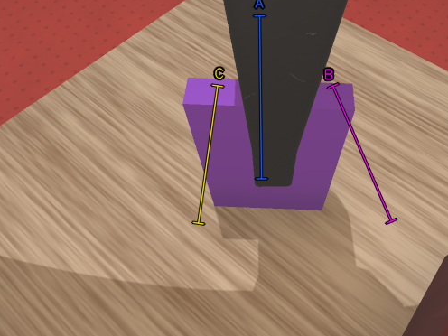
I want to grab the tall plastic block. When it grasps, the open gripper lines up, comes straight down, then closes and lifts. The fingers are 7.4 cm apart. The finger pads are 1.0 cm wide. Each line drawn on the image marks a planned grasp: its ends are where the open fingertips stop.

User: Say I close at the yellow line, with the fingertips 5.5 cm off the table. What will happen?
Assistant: It's held firmly, and lifts cleanly.
